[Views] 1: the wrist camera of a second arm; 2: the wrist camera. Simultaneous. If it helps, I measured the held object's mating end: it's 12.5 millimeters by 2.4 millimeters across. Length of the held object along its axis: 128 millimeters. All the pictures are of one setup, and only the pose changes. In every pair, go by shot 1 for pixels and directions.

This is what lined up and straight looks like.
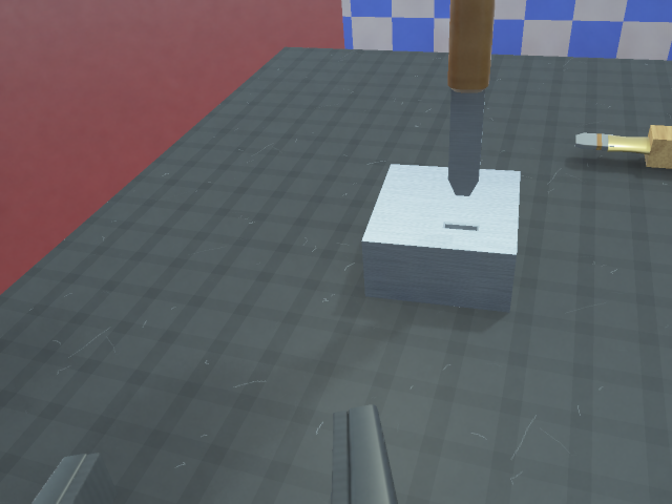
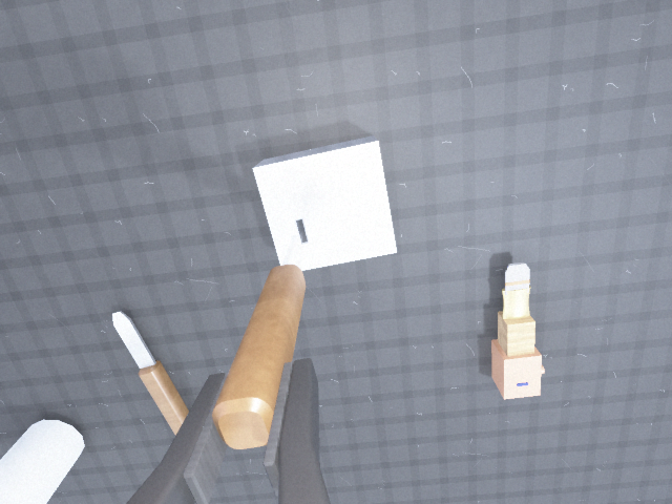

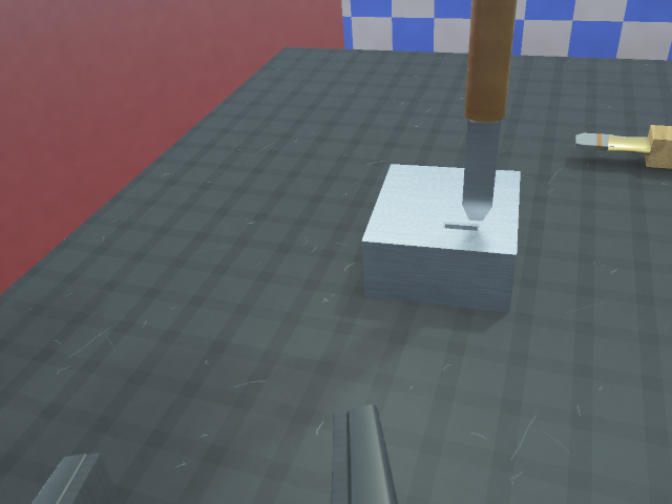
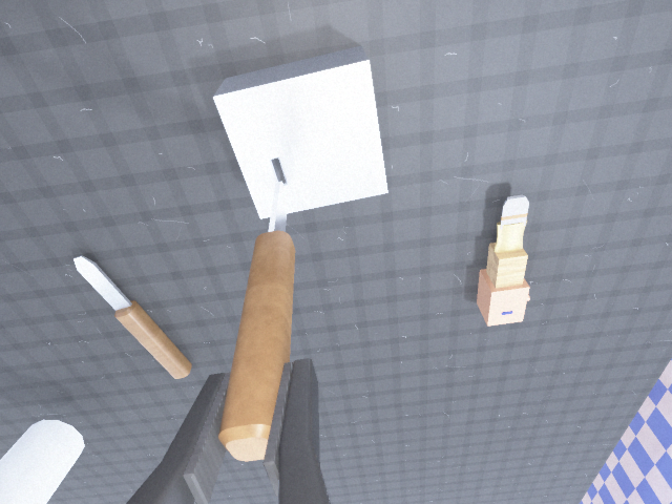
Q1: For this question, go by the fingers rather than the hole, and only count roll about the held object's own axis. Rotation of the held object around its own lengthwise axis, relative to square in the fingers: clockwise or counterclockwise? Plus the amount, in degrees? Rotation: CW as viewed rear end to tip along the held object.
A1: 0 deg
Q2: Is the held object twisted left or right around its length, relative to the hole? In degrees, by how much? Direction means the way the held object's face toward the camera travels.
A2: 0 deg
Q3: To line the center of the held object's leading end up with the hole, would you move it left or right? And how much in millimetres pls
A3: left, 6.1 mm

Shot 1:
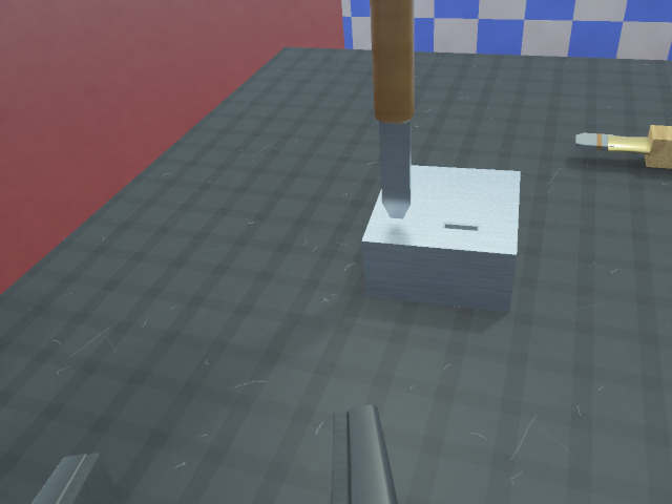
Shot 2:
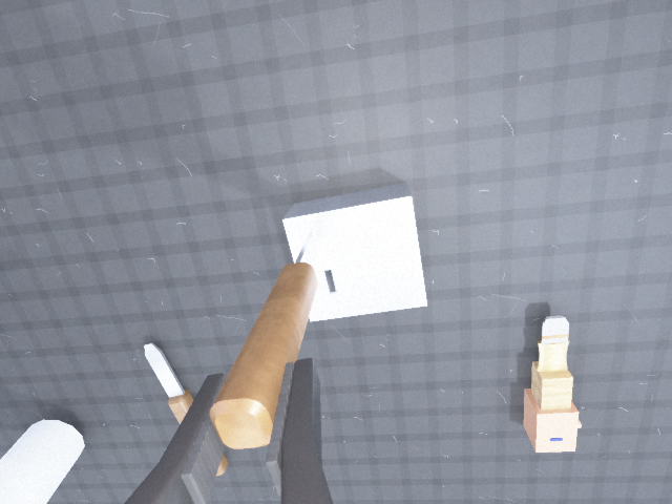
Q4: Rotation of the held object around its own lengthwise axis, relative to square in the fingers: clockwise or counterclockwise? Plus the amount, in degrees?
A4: 0 deg
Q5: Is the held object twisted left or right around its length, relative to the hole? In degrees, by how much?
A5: 0 deg
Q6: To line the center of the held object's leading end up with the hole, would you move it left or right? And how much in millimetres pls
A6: right, 28.0 mm
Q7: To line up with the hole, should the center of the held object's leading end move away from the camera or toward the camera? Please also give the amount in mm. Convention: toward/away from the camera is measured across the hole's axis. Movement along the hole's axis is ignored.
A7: toward, 2.2 mm

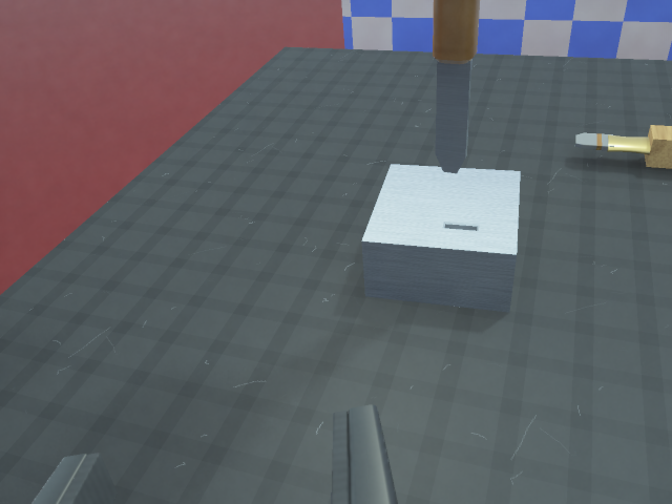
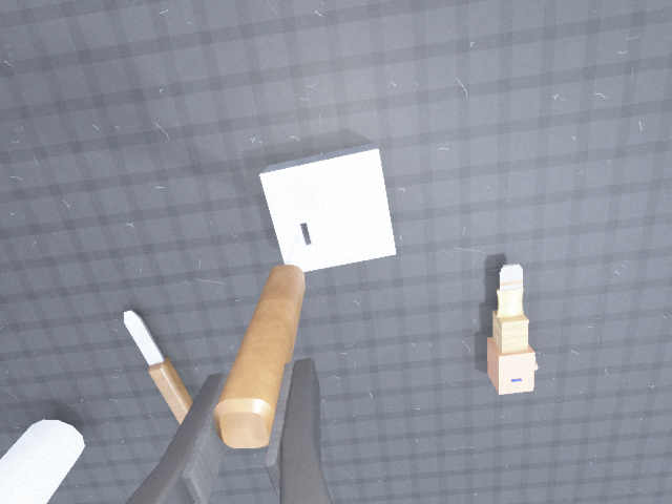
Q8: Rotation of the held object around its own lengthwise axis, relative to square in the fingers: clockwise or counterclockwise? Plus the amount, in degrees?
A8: clockwise, 10 deg
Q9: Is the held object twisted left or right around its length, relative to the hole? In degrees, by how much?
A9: left, 10 deg
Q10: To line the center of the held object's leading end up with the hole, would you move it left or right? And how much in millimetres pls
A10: right, 5.5 mm
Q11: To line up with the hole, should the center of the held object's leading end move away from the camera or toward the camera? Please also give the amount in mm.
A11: toward, 0.3 mm
